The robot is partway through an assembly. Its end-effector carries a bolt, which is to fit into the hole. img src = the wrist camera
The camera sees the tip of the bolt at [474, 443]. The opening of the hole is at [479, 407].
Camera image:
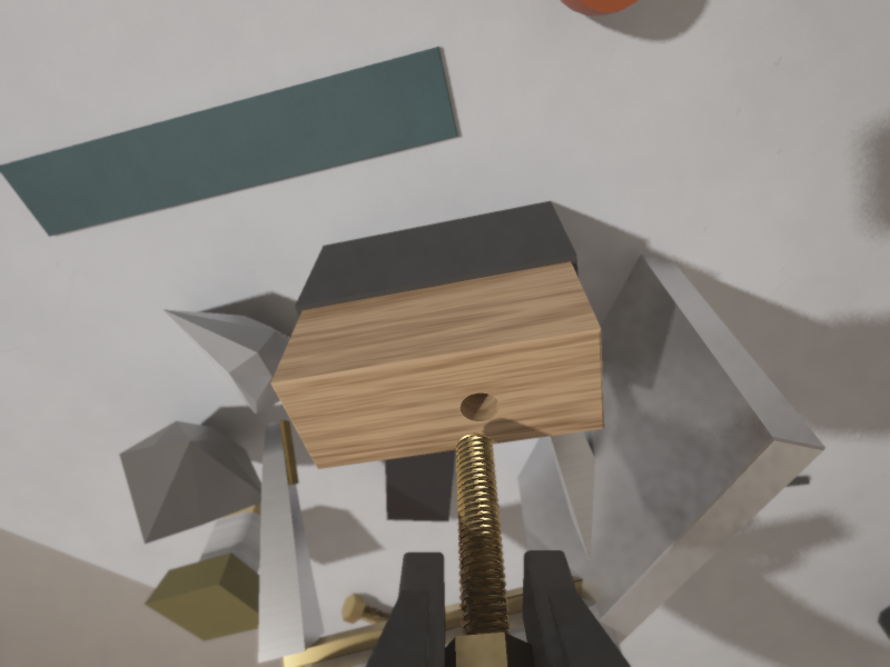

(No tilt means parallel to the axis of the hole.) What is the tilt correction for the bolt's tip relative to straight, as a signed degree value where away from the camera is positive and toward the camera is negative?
+5°

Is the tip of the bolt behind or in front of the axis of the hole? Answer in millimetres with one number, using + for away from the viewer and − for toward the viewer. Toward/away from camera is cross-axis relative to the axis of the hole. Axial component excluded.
5.2

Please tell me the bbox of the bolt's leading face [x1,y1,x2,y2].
[456, 432, 492, 454]

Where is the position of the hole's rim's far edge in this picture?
[480, 421]

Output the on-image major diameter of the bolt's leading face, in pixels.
36

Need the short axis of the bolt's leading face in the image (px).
22

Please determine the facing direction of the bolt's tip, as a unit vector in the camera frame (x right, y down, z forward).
[-0.01, -0.64, 0.77]

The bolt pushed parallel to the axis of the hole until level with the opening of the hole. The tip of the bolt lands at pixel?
[472, 421]

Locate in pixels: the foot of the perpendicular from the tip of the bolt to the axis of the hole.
[481, 429]
